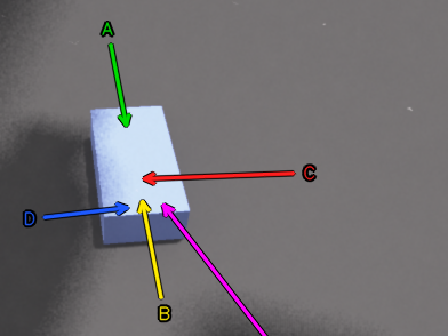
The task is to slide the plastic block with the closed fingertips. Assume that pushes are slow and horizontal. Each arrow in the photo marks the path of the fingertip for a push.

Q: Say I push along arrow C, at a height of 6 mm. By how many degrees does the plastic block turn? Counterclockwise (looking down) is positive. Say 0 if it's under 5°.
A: -24
